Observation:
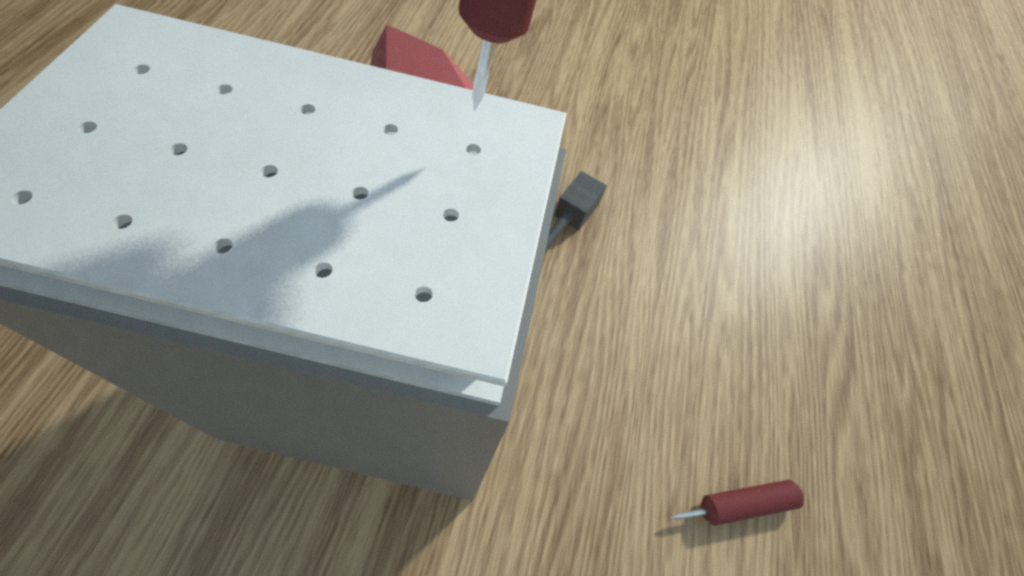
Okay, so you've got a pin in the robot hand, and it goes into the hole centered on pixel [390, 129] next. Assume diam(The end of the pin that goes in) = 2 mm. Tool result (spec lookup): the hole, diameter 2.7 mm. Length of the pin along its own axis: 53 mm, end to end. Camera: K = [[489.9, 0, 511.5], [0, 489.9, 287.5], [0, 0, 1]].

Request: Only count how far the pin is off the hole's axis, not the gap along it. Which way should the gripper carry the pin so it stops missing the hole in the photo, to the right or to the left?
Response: It should carry it to the left.
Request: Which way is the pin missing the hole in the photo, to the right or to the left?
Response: It's missing it to the right.
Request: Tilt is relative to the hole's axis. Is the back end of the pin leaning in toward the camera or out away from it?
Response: away
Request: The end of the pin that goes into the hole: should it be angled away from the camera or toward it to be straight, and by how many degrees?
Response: Away from the camera, 6°
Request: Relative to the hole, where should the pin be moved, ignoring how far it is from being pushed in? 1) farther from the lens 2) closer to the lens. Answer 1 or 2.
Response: 1
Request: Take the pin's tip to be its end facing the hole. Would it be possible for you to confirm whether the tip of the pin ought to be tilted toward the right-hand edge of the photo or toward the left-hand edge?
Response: It ought to be tilted toward the right-hand edge.
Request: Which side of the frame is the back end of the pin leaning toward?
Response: Right
